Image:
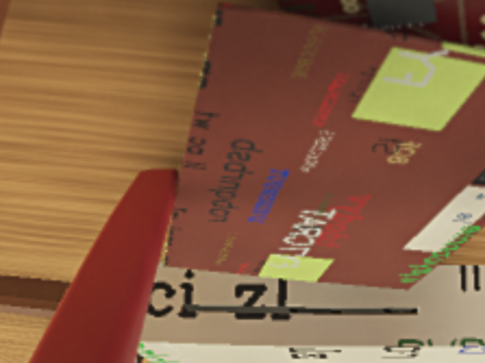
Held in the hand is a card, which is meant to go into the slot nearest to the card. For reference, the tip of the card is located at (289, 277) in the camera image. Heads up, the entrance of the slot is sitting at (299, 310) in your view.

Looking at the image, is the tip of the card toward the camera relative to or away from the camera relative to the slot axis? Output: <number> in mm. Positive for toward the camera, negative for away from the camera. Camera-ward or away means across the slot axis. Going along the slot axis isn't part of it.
-4.2
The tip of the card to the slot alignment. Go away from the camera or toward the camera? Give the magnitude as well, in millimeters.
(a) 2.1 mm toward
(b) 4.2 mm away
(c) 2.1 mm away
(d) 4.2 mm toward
d
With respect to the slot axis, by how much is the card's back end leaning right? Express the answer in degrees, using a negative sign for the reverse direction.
+17
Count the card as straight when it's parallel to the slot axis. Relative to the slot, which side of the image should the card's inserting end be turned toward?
Right
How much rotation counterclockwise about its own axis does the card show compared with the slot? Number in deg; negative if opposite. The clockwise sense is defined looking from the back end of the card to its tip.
0
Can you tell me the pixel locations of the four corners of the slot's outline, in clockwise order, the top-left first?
(185, 304), (415, 307), (416, 314), (184, 311)
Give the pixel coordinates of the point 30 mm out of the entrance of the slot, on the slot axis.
(288, 270)
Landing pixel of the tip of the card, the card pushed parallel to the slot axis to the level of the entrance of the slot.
(293, 293)
